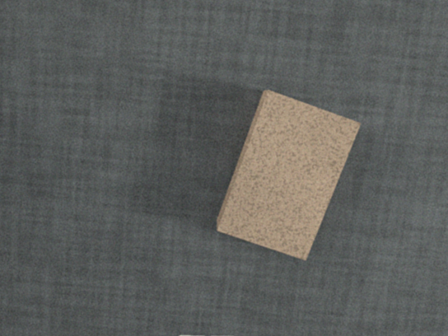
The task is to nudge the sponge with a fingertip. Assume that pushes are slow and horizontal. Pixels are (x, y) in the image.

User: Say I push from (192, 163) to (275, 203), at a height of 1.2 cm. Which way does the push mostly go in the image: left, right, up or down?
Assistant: right

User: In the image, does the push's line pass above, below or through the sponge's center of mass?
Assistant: Below it

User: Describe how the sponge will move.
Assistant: It slides, and turns counterclockwise by about 35° (seen from above).
